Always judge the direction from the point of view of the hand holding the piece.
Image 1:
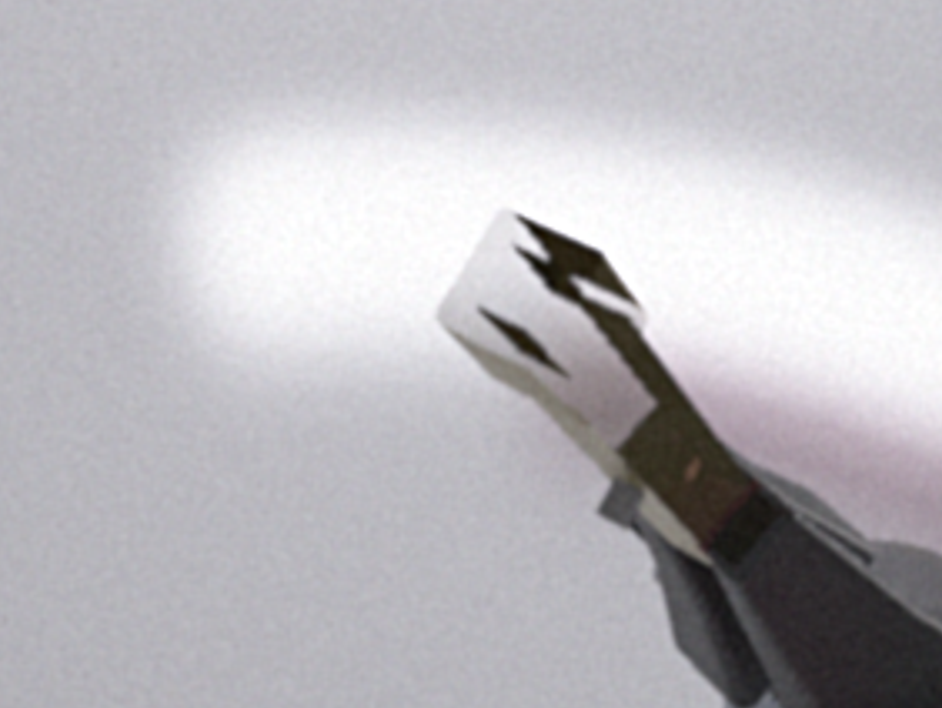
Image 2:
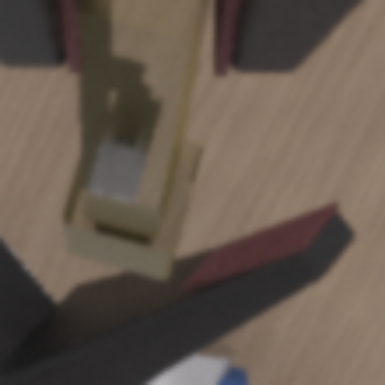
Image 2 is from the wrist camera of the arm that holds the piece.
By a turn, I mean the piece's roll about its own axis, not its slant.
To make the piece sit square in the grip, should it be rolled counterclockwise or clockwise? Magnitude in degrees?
counterclockwise, 14°
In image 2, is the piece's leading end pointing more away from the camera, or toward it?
away
